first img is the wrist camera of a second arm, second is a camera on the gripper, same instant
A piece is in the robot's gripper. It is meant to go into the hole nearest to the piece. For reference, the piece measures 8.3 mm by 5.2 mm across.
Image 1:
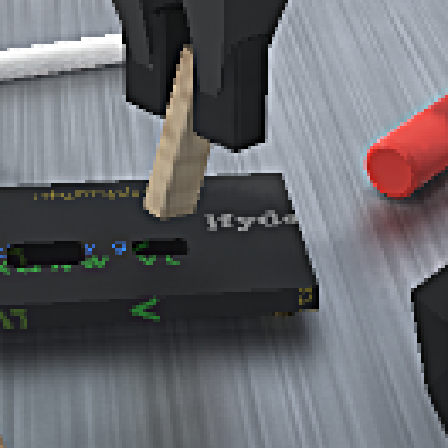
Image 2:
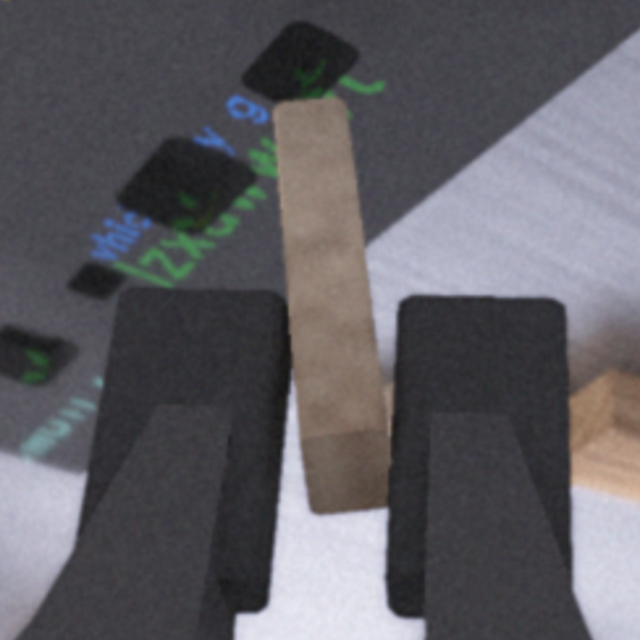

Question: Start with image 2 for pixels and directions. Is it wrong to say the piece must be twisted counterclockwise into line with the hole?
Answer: Yes
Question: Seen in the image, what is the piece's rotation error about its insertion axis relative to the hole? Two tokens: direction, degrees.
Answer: anticlockwise 36
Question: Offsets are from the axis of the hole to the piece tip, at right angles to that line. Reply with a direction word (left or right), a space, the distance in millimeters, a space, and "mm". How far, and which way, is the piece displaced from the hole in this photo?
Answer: right 1.8 mm
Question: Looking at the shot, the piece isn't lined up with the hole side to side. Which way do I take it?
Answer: Left
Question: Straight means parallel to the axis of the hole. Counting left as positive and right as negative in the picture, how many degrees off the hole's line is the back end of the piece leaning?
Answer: -8°
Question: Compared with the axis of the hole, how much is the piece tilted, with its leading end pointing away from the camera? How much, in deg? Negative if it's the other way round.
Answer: 12
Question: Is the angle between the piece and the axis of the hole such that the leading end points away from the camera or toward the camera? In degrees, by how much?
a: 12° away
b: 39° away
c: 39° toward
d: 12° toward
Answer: a
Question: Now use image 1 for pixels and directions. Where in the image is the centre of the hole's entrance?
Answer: (160, 247)
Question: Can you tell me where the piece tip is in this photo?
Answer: (168, 208)
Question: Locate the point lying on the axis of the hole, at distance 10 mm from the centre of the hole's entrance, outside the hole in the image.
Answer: (159, 195)
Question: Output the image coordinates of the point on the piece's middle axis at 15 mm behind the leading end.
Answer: (189, 130)
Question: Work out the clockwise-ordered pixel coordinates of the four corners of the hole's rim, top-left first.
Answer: (131, 240), (185, 237), (189, 254), (134, 257)
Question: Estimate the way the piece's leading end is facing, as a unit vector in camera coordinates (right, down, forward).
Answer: [-0.25, 0.85, 0.46]
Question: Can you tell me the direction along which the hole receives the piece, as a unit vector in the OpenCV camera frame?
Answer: [-0.01, 0.88, 0.48]
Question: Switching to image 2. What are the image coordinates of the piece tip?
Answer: (313, 144)
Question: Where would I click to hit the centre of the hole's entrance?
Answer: (299, 67)
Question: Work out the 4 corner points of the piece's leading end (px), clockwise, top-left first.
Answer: (272, 102), (345, 96), (351, 183), (284, 189)
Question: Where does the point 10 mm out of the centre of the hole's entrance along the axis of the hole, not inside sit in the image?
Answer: (286, 169)
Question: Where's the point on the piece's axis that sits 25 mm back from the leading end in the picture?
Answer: (341, 410)
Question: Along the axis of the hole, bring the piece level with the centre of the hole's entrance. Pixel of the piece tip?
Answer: (323, 63)
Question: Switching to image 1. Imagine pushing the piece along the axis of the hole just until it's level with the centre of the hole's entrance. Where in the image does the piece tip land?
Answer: (169, 250)
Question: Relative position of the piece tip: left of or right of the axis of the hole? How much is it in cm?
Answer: Right, 0.16 cm
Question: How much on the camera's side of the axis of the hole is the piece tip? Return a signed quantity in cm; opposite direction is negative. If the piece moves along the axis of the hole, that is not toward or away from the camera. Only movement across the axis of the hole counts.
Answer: 0.11
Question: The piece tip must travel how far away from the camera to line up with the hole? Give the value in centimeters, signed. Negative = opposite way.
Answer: 0.11
